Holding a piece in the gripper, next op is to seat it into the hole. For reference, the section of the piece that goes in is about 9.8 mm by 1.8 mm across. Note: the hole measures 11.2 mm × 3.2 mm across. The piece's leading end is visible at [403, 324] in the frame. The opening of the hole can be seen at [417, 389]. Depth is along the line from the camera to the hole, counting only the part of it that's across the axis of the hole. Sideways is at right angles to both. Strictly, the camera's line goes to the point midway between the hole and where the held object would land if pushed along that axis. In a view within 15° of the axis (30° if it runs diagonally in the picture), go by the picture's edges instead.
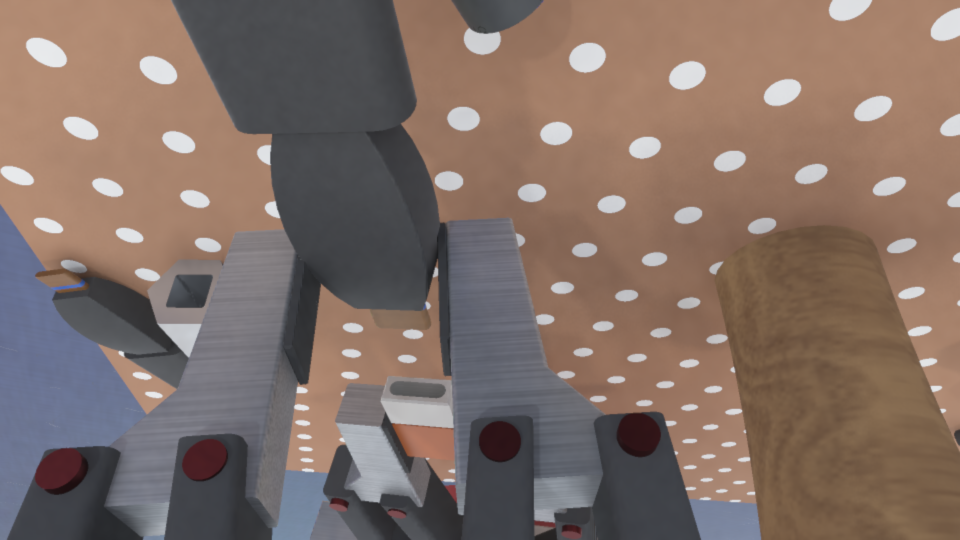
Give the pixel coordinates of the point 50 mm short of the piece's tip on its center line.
[300, 48]
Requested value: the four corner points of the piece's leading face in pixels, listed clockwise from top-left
[379, 319], [431, 321], [429, 330], [376, 328]
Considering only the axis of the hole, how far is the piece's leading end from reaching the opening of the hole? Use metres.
0.020 m
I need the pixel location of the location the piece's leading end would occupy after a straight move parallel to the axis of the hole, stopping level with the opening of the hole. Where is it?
[428, 390]
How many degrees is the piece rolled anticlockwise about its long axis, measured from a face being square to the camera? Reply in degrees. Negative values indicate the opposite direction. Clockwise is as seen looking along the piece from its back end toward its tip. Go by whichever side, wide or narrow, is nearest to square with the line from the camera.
-29
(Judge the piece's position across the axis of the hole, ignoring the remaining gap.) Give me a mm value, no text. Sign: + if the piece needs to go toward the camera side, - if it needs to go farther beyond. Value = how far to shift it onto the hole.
-1
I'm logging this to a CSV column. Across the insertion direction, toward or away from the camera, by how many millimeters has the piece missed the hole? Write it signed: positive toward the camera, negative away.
1
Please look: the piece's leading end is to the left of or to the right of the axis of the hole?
right
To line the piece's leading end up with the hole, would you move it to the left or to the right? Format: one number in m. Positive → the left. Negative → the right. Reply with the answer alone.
0.002
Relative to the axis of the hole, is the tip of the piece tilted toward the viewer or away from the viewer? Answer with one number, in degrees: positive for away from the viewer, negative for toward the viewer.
0
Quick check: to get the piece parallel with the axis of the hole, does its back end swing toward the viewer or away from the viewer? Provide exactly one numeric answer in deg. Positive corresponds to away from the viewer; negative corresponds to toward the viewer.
0
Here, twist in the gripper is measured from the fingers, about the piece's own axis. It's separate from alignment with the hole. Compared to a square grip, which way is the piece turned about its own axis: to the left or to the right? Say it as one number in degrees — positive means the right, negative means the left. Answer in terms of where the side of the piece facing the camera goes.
-12
